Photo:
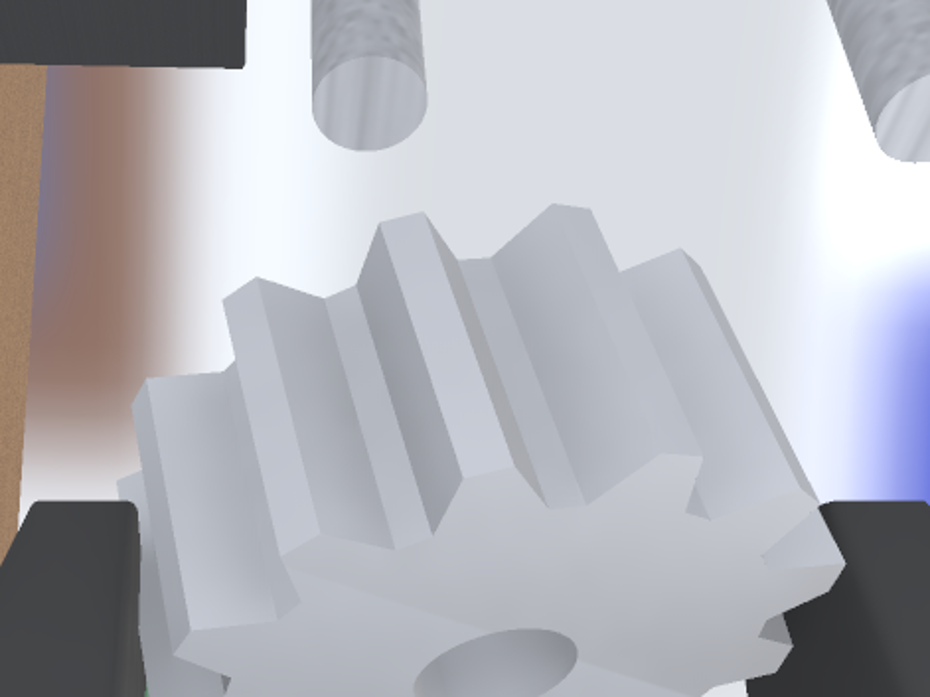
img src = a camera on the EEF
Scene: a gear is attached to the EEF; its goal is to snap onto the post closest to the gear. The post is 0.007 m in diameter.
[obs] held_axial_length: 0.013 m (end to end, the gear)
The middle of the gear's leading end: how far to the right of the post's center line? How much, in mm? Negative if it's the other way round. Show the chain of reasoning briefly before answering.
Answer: Leading end at [422, 442], post at [369, 105]
Gap along the axis ≈ 27.1 mm
Pushed straight on, it lands at [399, 95]
Its miss has a component of 30.3 px to the right
Scale that way ≈ 16.54 px/mm
Offset = 30.3 / 16.54 = 1.8 mm
Final answer: 1.8

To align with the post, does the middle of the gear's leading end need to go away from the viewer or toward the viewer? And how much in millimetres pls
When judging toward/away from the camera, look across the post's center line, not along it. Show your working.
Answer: Leading end at [422, 442], post at [369, 105]
Gap along the axis ≈ 27.1 mm
Pushed straight on, it lands at [399, 95]
Its miss has a component of 6.5 px toward the viewer
Scale that way ≈ 13.52 px/mm
Offset = 6.5 / 13.52 = 0.5 mm
Final answer: 0.5 mm away
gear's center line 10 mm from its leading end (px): [474, 609]
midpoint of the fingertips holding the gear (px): [458, 562]
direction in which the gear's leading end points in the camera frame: [-0.16, -0.81, 0.56]
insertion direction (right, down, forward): [0.03, -0.82, 0.57]
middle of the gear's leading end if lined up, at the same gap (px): [385, 450]
